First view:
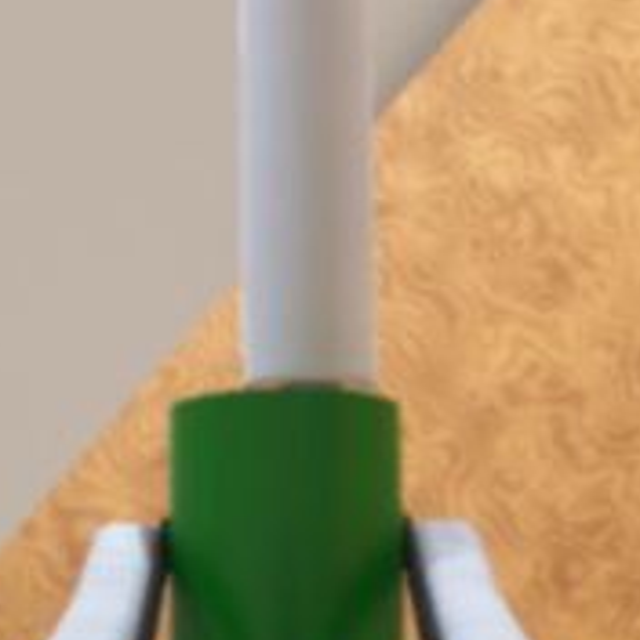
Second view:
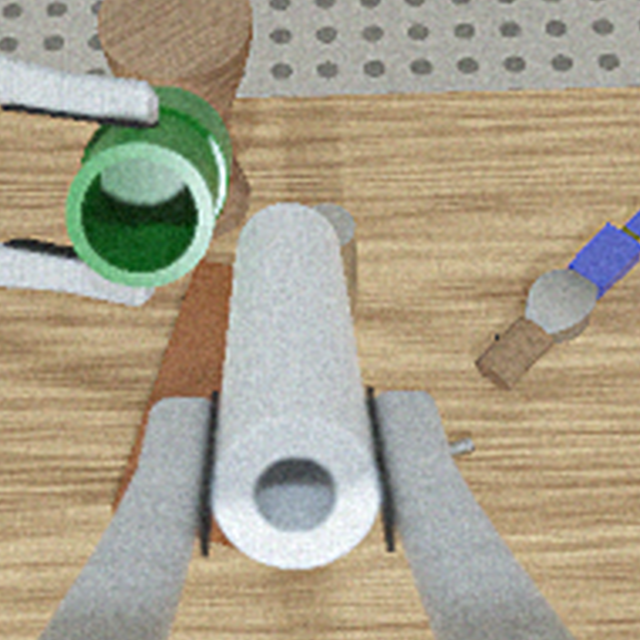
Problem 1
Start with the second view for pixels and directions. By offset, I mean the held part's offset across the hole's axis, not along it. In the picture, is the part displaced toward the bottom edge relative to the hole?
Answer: Yes
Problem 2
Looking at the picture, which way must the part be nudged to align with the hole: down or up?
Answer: Up
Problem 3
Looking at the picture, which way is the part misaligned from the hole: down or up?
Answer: Down
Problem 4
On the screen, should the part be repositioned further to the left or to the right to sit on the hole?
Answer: It should be repositioned further to the left.
